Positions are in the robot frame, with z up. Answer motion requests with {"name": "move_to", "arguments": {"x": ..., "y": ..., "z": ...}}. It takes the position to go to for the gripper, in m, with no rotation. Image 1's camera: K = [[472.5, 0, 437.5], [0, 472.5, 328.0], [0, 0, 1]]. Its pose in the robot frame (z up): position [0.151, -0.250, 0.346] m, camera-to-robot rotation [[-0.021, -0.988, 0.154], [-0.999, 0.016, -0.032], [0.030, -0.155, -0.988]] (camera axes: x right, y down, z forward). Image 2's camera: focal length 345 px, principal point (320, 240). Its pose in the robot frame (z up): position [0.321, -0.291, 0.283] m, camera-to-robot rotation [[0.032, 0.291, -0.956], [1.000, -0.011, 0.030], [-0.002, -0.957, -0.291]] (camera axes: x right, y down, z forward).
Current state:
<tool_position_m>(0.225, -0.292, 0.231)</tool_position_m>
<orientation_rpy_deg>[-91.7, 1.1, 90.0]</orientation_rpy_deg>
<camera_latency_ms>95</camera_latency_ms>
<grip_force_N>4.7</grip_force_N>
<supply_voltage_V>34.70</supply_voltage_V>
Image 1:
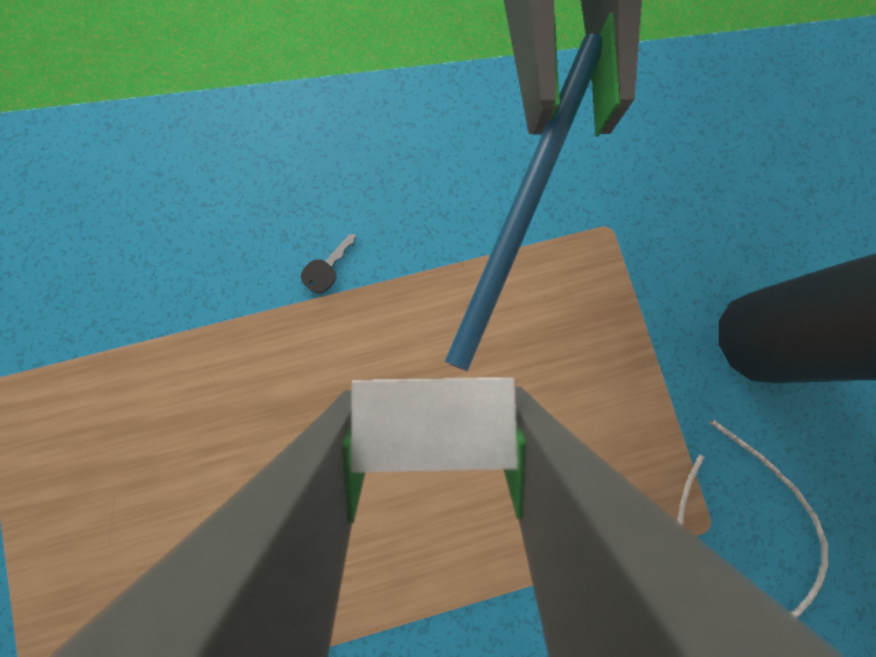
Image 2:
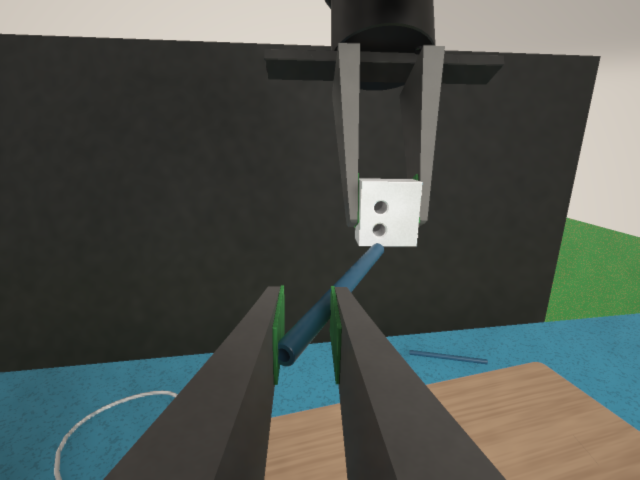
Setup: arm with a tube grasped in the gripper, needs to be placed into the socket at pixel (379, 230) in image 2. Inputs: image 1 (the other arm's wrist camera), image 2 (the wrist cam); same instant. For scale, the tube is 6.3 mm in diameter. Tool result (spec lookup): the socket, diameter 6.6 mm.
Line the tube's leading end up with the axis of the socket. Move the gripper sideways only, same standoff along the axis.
{"name": "move_to", "arguments": {"x": 0.225, "y": -0.291, "z": 0.240}}

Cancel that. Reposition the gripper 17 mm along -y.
{"name": "move_to", "arguments": {"x": 0.225, "y": -0.309, "z": 0.231}}
